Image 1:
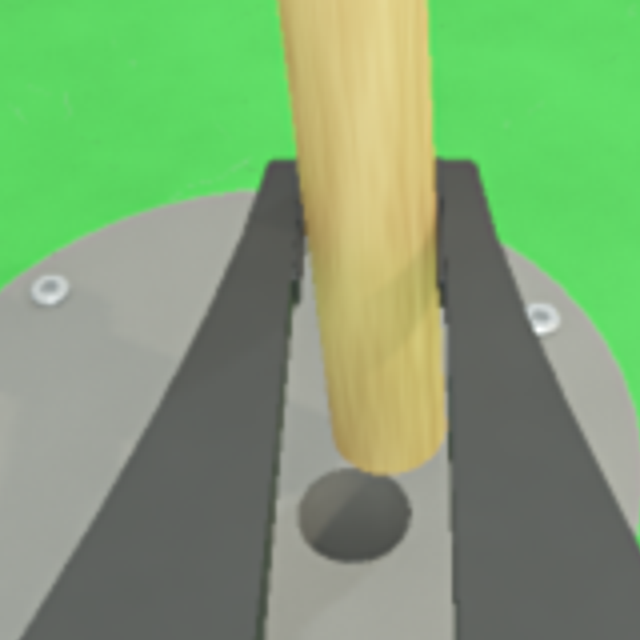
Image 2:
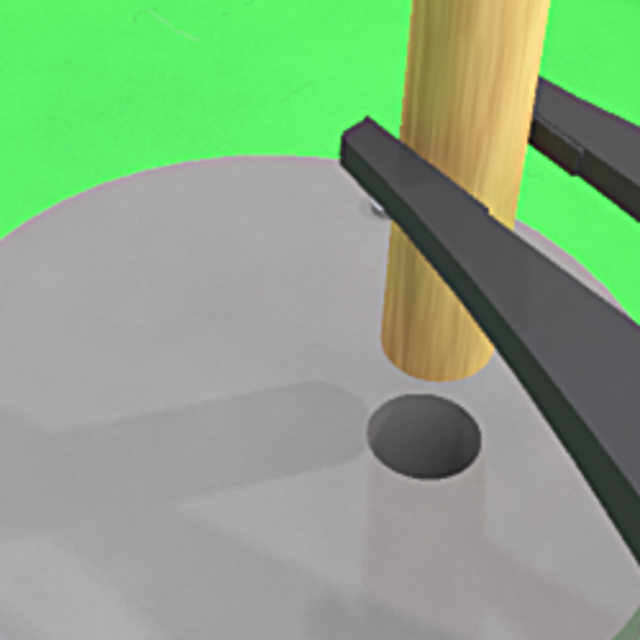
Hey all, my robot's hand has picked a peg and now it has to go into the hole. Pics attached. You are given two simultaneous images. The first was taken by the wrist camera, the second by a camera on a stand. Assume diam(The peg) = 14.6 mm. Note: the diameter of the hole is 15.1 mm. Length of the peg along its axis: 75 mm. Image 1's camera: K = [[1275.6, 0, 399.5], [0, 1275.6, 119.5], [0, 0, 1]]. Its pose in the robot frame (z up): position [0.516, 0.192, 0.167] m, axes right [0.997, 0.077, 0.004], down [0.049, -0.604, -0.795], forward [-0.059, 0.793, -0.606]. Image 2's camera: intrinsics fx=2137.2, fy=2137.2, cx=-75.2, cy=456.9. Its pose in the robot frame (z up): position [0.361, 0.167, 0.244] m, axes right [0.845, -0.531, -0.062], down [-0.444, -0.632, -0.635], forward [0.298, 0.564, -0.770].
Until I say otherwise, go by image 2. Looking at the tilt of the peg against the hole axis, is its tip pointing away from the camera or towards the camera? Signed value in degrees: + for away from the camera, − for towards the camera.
+2
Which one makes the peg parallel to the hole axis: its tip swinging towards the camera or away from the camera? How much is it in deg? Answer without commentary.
Towards, 2°
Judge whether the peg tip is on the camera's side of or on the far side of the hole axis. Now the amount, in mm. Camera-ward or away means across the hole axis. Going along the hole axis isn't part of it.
Far side, 6 mm
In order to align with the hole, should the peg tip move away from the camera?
No
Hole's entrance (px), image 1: [354, 513]
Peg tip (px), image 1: [388, 427]
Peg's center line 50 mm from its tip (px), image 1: [362, 117]
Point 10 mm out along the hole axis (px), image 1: [352, 465]
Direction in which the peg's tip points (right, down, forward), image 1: [0.05, 0.80, 0.60]
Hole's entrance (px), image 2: [423, 436]
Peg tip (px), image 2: [437, 338]
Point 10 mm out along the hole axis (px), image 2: [433, 386]
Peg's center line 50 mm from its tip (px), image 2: [474, 47]
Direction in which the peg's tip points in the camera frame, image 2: [0.11, 0.61, 0.79]
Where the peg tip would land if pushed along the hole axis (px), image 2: [426, 401]
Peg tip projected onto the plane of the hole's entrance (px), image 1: [388, 487]
